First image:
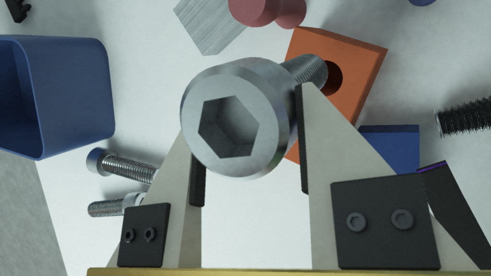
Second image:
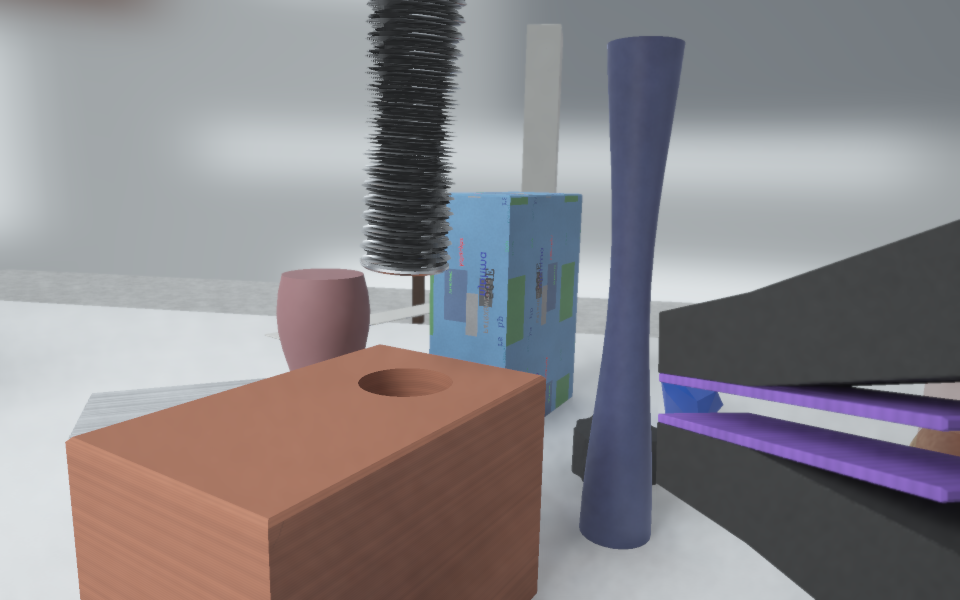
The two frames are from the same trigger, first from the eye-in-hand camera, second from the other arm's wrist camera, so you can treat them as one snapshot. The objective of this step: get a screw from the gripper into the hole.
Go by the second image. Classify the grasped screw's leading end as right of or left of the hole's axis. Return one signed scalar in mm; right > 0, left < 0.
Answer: -0.3
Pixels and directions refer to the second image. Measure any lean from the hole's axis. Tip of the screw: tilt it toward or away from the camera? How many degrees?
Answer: Toward, 4°
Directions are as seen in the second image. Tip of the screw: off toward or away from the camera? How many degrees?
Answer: Away, 4°
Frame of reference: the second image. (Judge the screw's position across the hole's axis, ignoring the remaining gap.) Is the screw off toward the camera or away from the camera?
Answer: away from the camera
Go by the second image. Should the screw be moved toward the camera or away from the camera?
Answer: toward the camera
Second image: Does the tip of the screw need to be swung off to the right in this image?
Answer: Yes.
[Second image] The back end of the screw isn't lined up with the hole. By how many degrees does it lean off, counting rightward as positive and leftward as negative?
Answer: +2°
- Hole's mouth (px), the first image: (324, 78)
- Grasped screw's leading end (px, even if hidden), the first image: (308, 73)
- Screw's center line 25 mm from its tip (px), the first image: (296, 81)
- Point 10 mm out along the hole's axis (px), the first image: (319, 80)
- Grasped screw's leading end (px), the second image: (404, 266)
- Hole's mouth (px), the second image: (405, 381)
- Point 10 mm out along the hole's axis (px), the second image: (405, 336)
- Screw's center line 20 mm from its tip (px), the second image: (409, 173)
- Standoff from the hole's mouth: 24.2 mm
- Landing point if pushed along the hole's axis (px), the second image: (404, 374)
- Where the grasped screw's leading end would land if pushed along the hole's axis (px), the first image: (321, 69)
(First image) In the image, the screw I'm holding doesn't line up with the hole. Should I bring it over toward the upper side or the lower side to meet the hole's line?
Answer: lower
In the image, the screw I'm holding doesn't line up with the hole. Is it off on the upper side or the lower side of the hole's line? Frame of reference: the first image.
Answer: upper
